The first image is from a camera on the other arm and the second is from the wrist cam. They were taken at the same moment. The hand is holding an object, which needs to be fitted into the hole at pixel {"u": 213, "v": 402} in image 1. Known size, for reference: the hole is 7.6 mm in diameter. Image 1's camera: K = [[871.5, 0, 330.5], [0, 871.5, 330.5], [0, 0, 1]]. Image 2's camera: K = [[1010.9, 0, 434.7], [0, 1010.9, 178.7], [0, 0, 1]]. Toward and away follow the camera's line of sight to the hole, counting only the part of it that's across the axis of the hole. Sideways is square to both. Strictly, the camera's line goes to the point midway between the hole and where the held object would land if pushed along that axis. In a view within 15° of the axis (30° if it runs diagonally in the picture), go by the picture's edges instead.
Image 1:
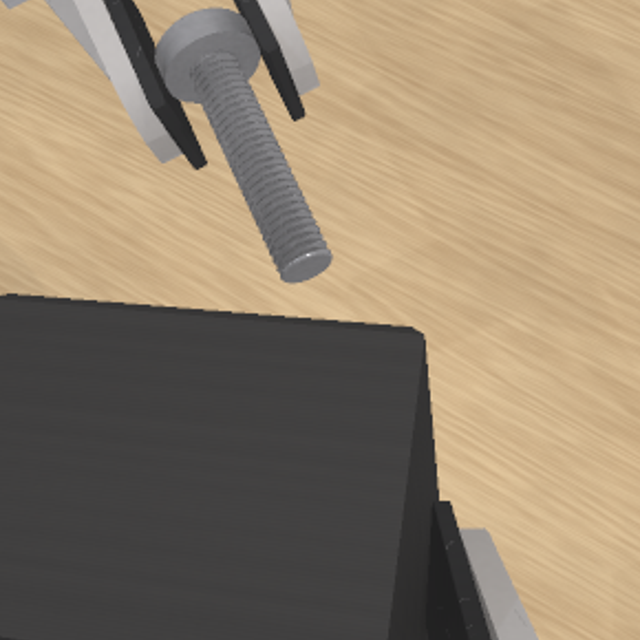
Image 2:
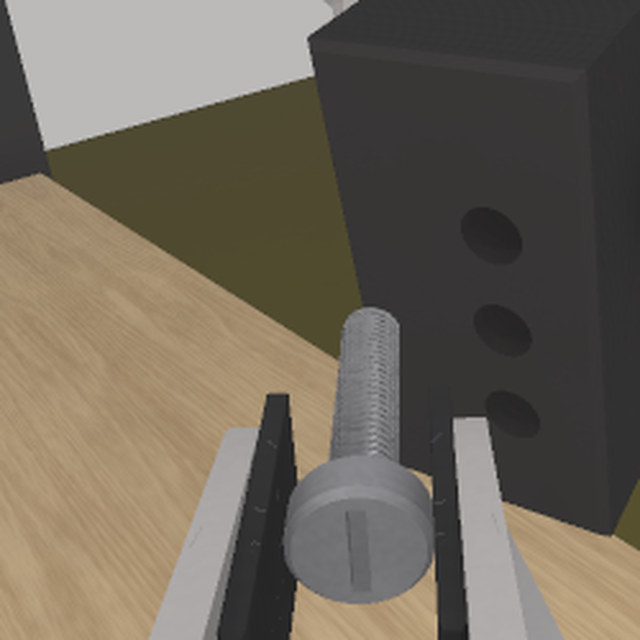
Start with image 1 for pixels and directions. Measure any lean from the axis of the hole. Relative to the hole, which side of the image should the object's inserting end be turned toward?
Left
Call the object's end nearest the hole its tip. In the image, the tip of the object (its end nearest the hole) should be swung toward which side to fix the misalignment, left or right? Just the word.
left
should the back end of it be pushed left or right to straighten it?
right
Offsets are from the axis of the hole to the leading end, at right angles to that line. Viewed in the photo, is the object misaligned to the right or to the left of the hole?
Right
